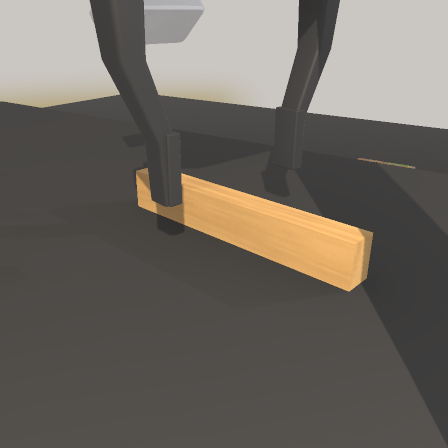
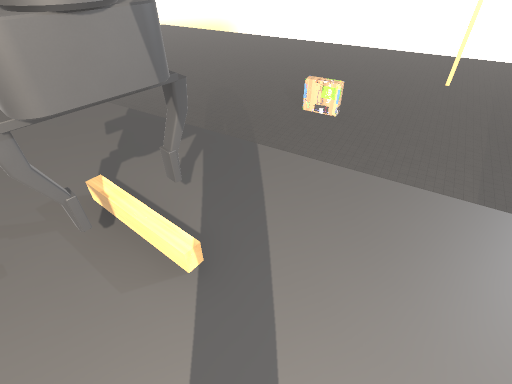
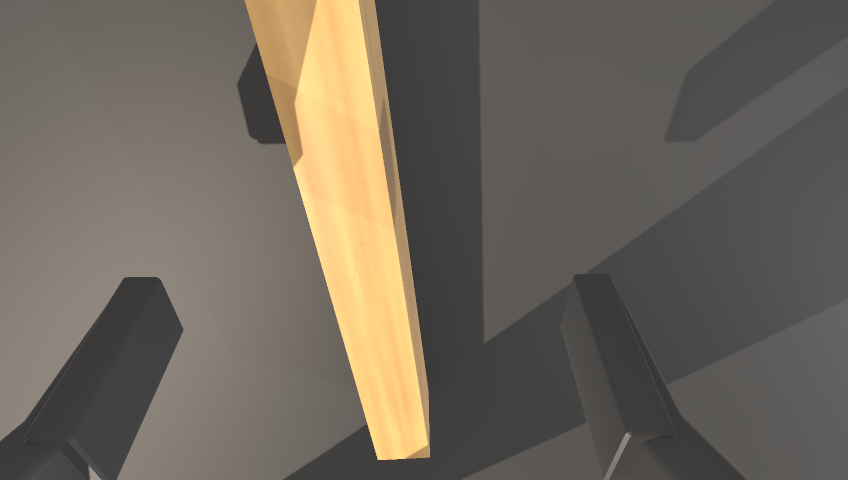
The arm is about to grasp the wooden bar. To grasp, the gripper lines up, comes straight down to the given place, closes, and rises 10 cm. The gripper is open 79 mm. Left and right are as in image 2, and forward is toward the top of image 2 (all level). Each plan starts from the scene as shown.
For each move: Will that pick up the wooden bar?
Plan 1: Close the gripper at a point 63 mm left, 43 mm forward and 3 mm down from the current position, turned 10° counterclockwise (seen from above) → No
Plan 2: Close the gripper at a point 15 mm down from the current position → Yes
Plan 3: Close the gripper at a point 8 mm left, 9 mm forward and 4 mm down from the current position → No
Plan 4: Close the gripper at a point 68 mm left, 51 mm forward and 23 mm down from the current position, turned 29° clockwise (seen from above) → No
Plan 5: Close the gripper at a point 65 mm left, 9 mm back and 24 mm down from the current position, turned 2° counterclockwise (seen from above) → No
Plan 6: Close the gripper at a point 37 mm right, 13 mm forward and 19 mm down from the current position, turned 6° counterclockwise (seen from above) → No
